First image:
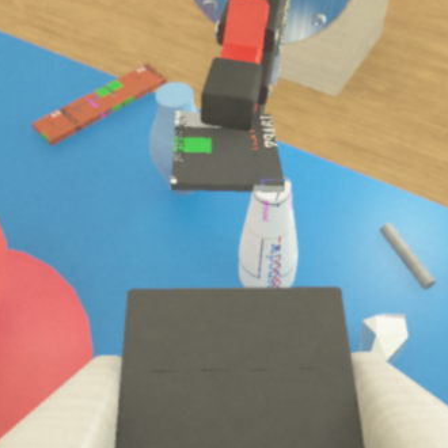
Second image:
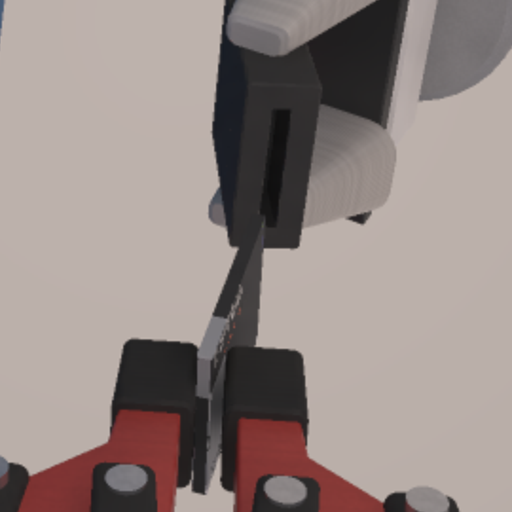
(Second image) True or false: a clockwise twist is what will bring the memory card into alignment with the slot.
True

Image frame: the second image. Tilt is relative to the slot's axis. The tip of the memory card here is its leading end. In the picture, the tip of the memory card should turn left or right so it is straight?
left

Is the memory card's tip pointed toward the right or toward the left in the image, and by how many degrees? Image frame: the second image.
Toward the right, 19°

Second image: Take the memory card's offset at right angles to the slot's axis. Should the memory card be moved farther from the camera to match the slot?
Yes

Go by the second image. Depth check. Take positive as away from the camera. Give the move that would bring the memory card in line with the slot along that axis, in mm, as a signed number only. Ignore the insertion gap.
+1.8

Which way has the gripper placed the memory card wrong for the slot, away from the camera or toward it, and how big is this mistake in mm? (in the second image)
Toward the camera, 1.8 mm.

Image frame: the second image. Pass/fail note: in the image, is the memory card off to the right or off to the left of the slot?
Off to the left

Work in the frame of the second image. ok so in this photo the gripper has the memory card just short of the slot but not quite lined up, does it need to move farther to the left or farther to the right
farther to the right

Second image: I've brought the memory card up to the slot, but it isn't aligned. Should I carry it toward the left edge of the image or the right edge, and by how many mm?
The right edge, 6.8 mm

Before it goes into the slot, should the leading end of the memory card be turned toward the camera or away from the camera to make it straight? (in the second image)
toward

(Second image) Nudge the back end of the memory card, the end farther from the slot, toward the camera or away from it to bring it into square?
Away from it
